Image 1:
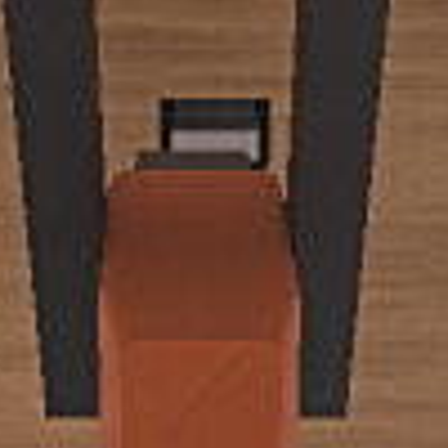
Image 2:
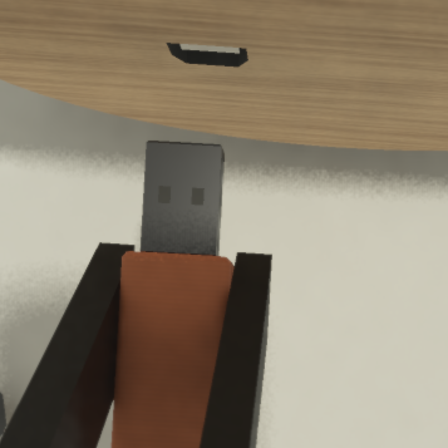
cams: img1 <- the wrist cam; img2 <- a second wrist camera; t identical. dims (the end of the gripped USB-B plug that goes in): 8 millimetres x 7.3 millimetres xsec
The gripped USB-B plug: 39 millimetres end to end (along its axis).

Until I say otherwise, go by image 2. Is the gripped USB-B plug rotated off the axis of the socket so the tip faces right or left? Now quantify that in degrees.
1° left
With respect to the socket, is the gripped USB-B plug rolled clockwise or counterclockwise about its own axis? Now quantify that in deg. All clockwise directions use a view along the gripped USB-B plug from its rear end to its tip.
0°
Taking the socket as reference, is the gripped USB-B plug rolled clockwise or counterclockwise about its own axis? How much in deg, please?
0°
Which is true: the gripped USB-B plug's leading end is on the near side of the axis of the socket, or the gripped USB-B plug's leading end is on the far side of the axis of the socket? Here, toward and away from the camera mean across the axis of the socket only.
far side
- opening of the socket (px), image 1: (215, 148)
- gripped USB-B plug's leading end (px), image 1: (192, 199)
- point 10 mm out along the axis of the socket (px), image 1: (216, 190)
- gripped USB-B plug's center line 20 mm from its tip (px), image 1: (196, 297)
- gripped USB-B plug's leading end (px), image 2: (188, 148)
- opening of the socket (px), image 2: (209, 55)
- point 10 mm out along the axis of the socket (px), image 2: (203, 147)
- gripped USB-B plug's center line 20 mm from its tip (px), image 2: (177, 330)
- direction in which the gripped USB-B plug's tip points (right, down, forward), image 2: [0.06, -1.00, 0.01]
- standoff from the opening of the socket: 10.1 mm
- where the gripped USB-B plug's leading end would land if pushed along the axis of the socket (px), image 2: (194, 56)
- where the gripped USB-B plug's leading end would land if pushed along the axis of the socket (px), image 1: (192, 156)
